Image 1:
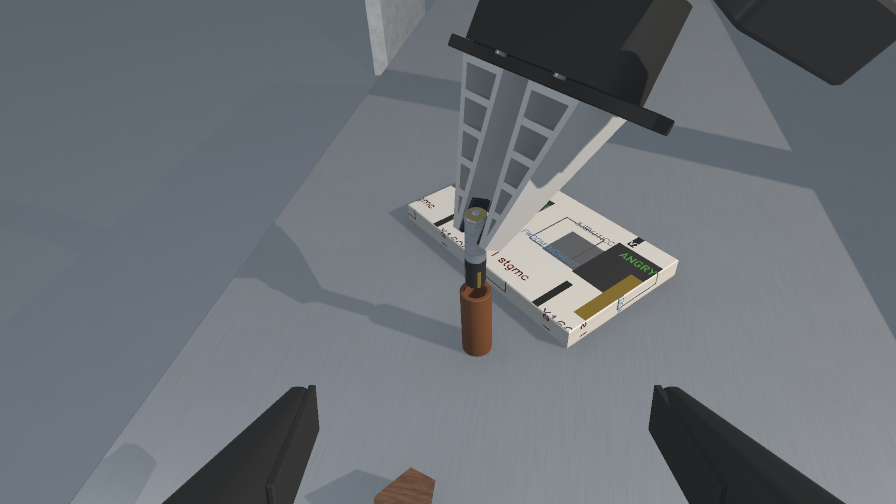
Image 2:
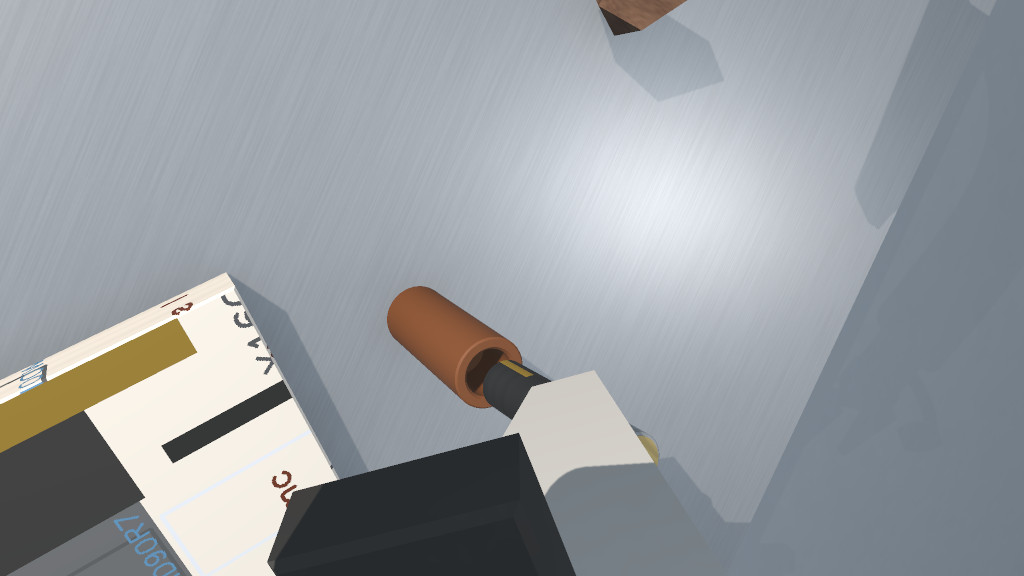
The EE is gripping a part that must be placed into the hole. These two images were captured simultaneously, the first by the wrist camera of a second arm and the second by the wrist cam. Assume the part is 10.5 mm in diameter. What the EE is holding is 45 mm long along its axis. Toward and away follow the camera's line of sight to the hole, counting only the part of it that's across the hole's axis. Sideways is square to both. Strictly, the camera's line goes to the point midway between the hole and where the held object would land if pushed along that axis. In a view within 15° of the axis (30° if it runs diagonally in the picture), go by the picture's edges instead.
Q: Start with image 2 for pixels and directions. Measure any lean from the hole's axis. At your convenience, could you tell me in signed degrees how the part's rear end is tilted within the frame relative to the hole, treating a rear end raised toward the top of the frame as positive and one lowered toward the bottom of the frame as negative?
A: +3°

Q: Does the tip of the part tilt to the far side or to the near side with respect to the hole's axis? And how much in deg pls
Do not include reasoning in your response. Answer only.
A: 3° to the far side
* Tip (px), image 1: (475, 281)
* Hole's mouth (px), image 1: (475, 290)
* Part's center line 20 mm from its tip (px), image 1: (475, 252)
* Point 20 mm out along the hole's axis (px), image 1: (474, 260)
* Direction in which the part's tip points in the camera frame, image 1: [0.03, 0.72, 0.70]
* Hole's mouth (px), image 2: (490, 373)
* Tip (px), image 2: (504, 383)
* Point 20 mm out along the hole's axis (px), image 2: (537, 410)
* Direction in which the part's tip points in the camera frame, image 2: [-0.48, -0.18, 0.86]
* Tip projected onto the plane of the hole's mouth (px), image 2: (490, 373)
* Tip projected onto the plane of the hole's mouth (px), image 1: (475, 290)

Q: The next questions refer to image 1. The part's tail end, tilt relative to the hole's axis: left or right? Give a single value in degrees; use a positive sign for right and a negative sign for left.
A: 1
